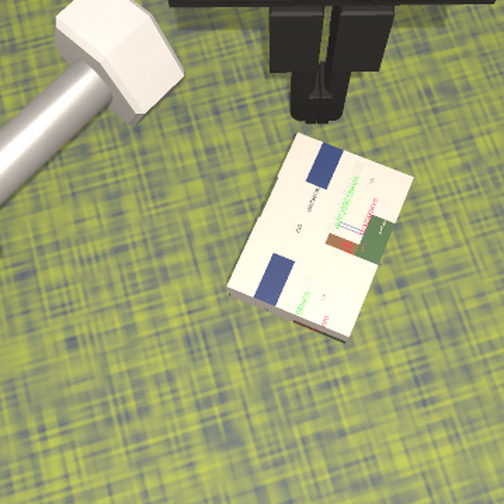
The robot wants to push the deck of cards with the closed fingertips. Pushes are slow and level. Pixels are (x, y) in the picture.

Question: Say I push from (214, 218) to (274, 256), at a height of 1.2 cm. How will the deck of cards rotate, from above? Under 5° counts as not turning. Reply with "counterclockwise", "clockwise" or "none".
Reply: counterclockwise
